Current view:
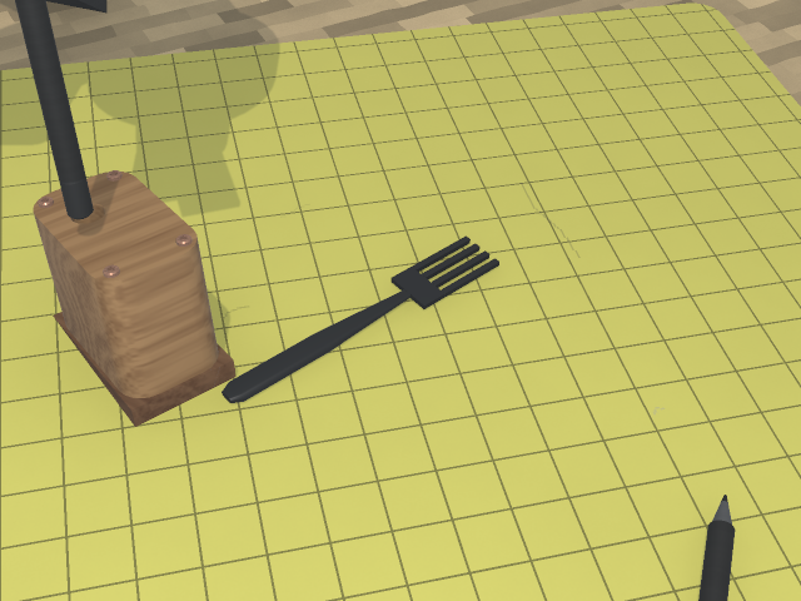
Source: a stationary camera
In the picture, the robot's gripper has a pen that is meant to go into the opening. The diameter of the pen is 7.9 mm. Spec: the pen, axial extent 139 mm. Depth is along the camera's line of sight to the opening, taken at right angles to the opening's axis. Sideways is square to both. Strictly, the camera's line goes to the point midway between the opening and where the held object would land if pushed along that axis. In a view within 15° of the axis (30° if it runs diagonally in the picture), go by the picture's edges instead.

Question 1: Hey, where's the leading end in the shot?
[81, 214]

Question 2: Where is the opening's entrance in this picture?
[87, 213]

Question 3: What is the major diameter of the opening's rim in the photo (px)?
35 px

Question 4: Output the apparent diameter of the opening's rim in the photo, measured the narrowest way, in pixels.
18 px

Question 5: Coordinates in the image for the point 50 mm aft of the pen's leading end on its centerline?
[45, 63]

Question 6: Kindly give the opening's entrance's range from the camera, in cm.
37.8 cm

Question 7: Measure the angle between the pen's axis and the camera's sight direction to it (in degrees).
60°

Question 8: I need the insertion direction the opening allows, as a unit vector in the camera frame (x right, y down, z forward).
[0.04, 0.78, 0.62]

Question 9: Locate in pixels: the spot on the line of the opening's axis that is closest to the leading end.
[82, 190]

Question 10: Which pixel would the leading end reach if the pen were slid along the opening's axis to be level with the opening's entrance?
[87, 237]

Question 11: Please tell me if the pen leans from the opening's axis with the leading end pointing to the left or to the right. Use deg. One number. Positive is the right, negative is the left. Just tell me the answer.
-1

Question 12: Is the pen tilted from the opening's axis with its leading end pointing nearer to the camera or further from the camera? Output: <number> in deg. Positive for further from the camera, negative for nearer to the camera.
-2

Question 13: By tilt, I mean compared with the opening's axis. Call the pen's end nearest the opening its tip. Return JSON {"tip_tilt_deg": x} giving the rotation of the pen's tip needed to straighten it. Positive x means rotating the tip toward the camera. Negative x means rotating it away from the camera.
{"tip_tilt_deg": -2}

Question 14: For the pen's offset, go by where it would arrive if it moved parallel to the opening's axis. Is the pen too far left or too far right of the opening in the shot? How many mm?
Left, 2.1 mm

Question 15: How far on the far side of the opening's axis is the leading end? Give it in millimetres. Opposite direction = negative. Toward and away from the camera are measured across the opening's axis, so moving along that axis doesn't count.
-13.4

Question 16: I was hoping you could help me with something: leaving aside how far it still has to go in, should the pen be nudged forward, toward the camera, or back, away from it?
back
